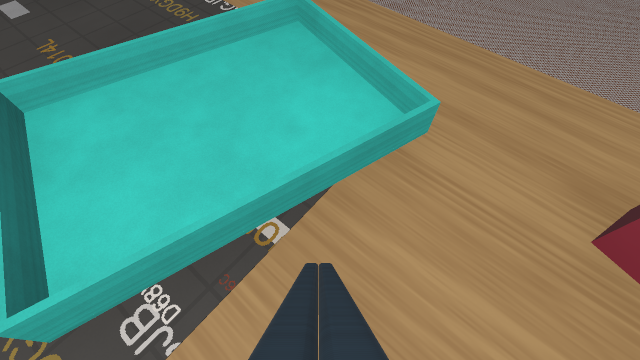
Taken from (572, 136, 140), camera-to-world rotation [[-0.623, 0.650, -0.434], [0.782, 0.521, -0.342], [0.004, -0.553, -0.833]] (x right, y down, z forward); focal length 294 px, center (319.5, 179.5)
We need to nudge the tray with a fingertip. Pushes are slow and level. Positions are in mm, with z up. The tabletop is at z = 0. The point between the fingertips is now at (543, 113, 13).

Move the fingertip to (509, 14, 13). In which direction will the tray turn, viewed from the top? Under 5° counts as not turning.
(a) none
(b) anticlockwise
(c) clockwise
a

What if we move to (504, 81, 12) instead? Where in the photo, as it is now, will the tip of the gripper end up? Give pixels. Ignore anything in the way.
(317, 177)

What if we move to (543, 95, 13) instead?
(287, 247)

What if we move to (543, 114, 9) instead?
(320, 276)
